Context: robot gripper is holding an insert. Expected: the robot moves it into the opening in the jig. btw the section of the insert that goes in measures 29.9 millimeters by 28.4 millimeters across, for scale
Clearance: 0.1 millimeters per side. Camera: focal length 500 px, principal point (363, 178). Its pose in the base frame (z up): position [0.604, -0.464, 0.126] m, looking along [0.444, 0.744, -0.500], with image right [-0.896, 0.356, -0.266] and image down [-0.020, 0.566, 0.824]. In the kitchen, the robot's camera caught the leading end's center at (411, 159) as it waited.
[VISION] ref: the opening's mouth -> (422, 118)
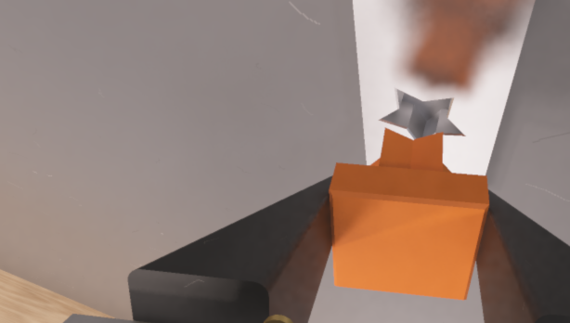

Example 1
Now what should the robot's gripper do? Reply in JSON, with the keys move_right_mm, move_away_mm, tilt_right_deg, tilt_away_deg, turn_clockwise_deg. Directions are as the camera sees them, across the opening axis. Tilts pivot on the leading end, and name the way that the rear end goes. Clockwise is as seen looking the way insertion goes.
{"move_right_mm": -0.1, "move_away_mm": 0.1, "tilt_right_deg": -6, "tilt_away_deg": 18, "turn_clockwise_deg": 0}
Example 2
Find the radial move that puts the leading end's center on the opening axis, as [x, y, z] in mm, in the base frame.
[0.1, 0.0, 0.0]
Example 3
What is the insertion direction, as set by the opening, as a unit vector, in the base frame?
[0.00, 0.00, -1.00]
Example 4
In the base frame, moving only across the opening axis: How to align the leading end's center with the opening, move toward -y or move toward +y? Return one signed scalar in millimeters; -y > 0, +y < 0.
0.0
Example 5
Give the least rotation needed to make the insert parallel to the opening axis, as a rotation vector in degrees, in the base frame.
[-13, 13, 0]
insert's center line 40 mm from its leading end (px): (403, 250)
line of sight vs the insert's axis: 39°
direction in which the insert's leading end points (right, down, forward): [0.13, -0.66, 0.74]
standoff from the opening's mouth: 17.7 mm
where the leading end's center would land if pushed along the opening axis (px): (422, 118)
